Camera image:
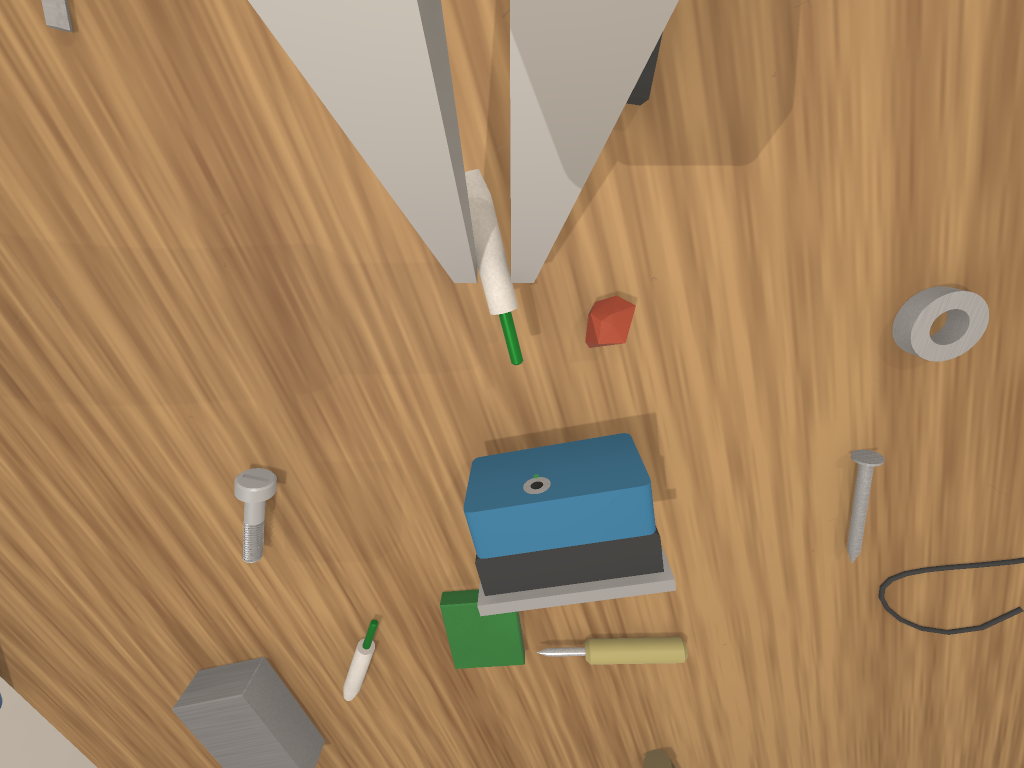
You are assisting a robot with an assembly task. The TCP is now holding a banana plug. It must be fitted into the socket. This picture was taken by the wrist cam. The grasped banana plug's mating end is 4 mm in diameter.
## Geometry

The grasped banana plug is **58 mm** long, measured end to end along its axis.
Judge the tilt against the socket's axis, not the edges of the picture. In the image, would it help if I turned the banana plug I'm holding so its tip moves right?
No
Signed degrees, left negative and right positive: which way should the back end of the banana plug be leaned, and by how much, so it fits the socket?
+2°
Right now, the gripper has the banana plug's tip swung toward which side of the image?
Right
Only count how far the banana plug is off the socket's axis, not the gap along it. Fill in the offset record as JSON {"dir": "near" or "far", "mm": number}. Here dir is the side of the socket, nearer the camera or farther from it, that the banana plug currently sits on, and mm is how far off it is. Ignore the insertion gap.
{"dir": "far", "mm": 11}
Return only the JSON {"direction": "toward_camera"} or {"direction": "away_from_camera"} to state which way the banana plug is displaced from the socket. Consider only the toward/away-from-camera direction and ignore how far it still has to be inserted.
{"direction": "away_from_camera"}
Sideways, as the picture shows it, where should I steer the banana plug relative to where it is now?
Further left
